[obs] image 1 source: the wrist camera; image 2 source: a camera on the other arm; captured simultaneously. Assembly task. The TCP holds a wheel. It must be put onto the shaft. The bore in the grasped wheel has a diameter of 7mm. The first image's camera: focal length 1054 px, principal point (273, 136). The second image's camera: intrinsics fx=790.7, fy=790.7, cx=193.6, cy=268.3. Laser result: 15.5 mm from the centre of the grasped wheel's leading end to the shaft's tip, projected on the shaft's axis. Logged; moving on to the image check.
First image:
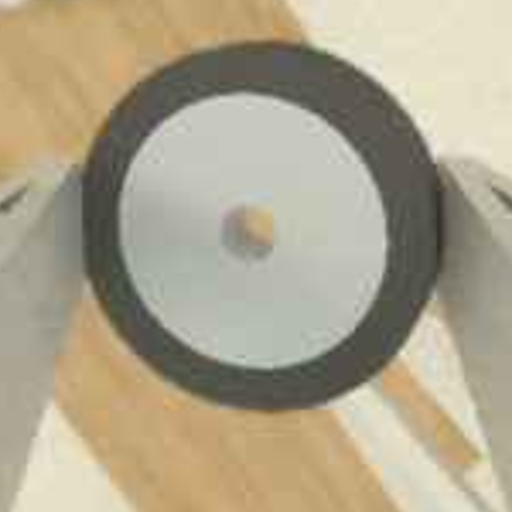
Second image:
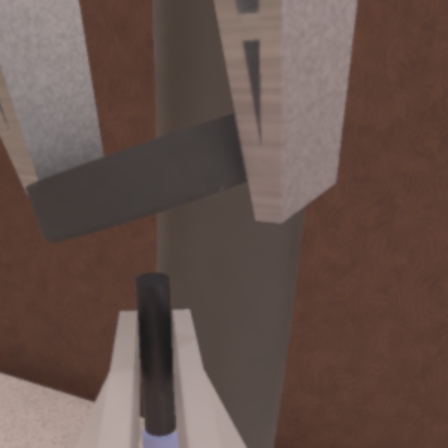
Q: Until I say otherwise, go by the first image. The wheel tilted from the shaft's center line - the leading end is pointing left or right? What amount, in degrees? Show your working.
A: Leading end at (270, 215)
10 mm back along its center line: (246, 234)
If it were straight, that would be at (278, 236)
The difference has a component of 30.7 px left
At about 8.39 px/mm, that's 30.7 / 8.39 = 3.7 mm
Its tail end leans asin(3.7 / 10) = 22° that way, so its leading end points right
Final answer: Right, 22°
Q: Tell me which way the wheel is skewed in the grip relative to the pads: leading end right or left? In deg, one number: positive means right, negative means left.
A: 17
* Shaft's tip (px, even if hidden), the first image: (218, 191)
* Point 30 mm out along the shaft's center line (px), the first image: (229, 250)
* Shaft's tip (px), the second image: (152, 278)
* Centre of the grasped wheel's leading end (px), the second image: (176, 199)
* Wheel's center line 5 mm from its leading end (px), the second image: (166, 170)
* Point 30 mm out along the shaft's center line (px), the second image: (142, 108)
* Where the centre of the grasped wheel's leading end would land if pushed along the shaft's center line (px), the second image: (180, 285)
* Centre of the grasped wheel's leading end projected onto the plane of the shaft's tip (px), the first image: (261, 188)
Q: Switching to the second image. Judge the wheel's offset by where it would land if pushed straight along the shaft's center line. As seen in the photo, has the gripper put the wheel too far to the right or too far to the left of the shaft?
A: It has put it too far to the right.
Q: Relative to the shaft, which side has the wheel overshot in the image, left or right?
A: Right
